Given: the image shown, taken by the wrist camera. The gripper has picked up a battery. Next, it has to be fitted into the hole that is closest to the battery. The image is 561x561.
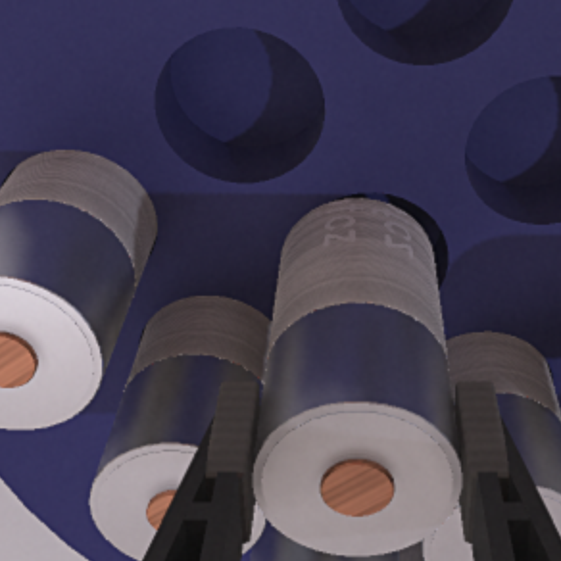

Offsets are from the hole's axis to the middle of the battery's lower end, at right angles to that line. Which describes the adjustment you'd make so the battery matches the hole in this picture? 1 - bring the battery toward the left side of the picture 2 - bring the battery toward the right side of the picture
2
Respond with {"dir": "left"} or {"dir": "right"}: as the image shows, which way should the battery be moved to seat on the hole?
{"dir": "right"}
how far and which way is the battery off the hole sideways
2.8 mm left
